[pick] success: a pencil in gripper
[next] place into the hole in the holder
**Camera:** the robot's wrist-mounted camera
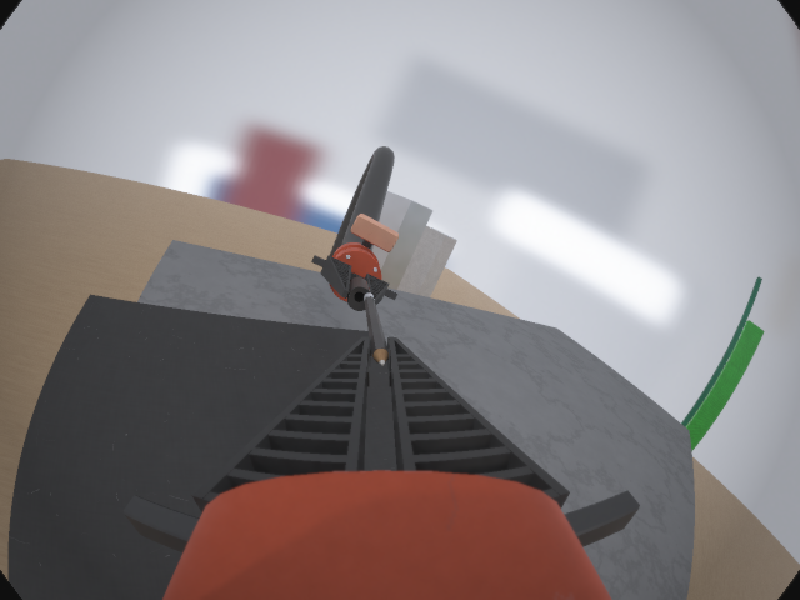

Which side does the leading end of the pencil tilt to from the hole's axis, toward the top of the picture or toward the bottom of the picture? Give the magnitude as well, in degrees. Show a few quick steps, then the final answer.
Leading end at (368,297)
50 mm back along its center line: (372,315)
If it were straight, that would be at (374,316)
The difference has a component of 1.7 px toward the top of the picture
At about 1.59 px/mm, that's 1.7 / 1.59 = 1.1 mm
Its tail end leans asin(1.1 / 50) = 1° that way, so its leading end points toward the bottom of the picture
So: 1 degree down

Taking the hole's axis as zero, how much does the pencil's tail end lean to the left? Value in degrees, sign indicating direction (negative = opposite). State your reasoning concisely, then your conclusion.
Leading end at (368,297)
50 mm back along its center line: (372,315)
If it were straight, that would be at (374,316)
The difference has a component of 1.9 px to the left
At about 1.66 px/mm, that's 1.9 / 1.66 = 1.1 mm
Its tail end leans asin(1.1 / 50) = 1° that way, so its leading end points to the right
So: +1

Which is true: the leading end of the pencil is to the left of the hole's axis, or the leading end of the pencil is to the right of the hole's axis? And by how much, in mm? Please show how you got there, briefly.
Leading end at (368,297), hole at (359,297)
Gap along the axis ≈ 0.2 mm
Pushed straight in, it lands at (368,297)
Its miss has a component of 9.3 px to the right
Scale that way ≈ 1.31 px/mm
Offset = 9.3 / 1.31 = 7.1 mm
So: 7.1 mm right
